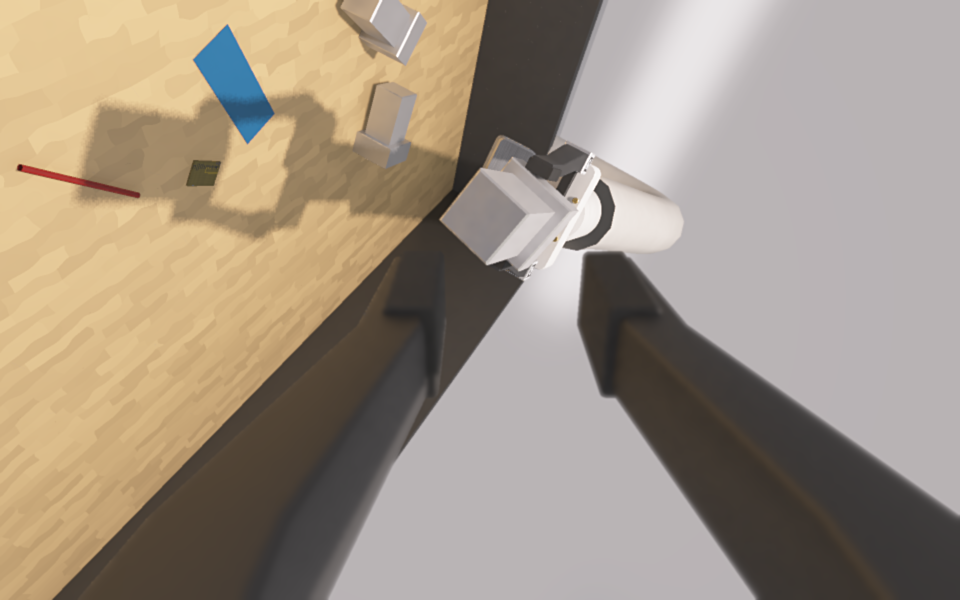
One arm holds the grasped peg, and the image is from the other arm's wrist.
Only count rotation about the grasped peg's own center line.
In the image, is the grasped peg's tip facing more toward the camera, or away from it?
Toward

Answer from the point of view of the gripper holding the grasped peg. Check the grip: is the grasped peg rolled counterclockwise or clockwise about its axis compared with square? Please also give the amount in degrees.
14° counterclockwise

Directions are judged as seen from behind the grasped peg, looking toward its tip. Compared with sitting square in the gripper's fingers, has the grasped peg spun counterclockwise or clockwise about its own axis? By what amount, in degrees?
14° counterclockwise

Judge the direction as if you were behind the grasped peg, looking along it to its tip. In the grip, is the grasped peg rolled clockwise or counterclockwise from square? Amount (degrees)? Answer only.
14° counterclockwise
